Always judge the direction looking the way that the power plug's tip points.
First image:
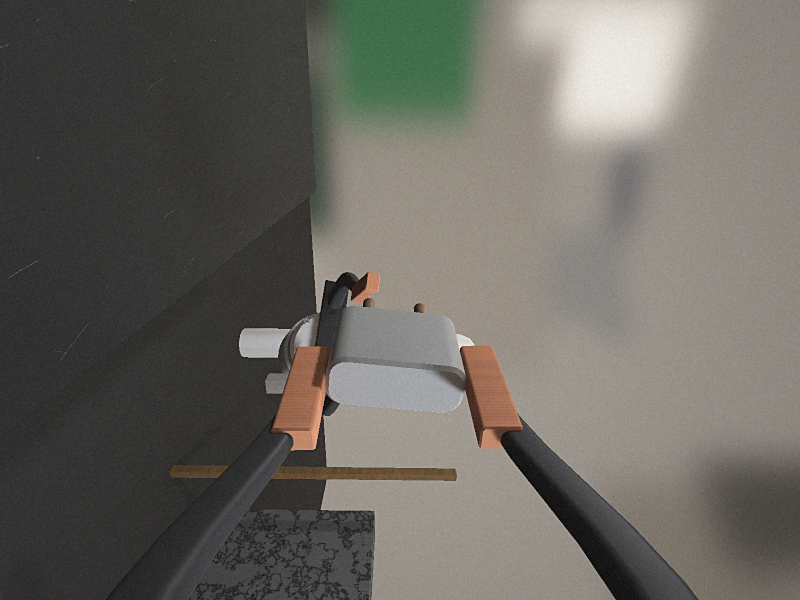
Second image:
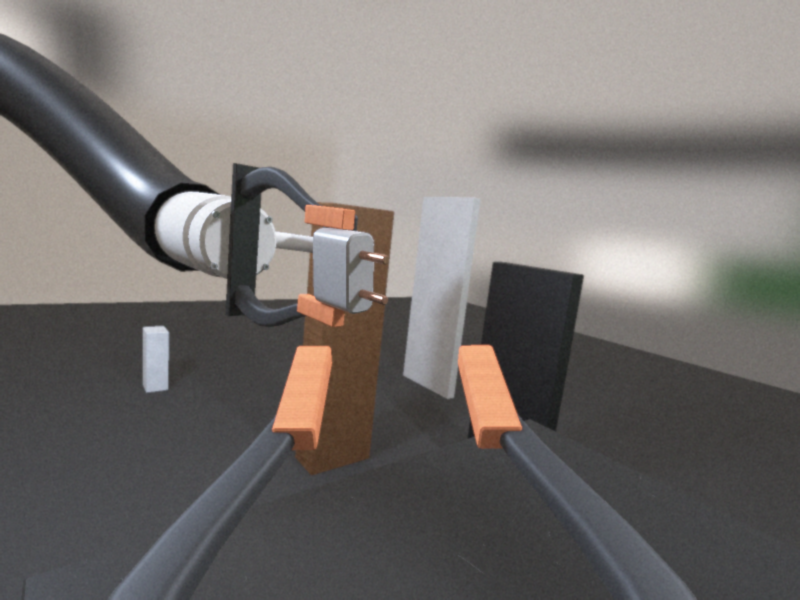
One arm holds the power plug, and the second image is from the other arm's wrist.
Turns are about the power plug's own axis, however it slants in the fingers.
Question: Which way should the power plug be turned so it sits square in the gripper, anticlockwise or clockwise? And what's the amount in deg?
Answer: 7° anticlockwise
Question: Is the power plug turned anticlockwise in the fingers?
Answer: no
